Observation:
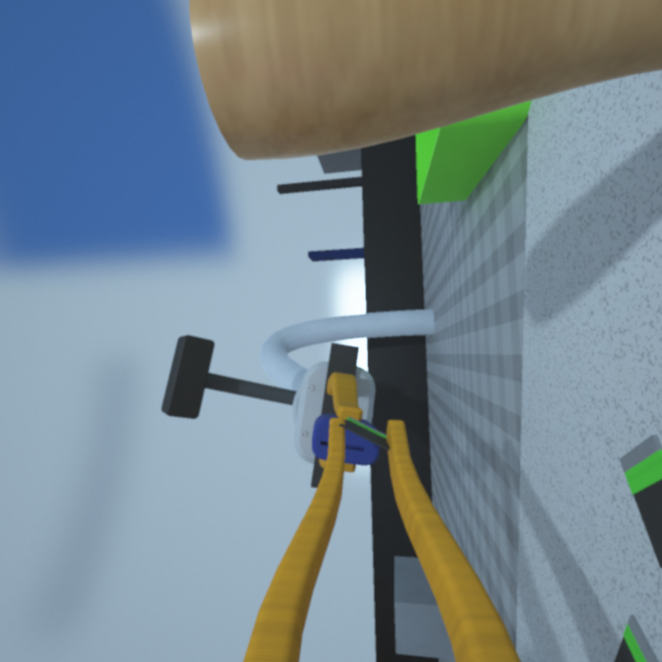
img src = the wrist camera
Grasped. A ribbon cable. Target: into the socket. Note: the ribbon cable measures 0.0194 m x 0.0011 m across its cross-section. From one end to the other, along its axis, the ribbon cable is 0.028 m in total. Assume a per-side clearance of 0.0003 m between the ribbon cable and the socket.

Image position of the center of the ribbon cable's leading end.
[369, 427]

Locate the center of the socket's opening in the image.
[343, 446]

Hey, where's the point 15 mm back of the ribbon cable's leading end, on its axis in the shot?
[366, 432]

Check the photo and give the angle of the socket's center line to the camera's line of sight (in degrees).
11

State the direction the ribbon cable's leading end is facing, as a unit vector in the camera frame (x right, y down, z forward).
[0.18, 0.13, 0.97]

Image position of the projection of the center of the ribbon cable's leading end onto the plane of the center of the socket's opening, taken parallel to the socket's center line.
[366, 424]

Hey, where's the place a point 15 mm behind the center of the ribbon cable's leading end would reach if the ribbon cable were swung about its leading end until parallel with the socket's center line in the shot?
[375, 433]

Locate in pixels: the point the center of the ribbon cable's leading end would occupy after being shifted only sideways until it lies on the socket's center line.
[344, 450]

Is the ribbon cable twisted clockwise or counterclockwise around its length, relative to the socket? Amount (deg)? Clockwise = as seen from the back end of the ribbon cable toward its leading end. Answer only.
17° clockwise

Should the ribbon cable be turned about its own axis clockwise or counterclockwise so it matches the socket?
Counterclockwise

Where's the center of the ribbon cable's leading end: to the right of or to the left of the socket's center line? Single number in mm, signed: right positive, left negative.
10.7

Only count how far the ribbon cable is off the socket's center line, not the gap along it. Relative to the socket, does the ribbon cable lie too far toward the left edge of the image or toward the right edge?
It lies too far toward the right edge.

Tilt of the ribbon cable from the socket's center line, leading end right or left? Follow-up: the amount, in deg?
12° right

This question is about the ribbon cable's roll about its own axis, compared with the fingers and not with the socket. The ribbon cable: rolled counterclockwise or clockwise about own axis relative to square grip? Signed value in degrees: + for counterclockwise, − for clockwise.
-23

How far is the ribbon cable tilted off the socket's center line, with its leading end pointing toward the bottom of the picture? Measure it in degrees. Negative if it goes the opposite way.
1

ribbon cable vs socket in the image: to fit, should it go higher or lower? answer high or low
low

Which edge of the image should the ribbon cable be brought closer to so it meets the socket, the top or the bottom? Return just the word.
bottom
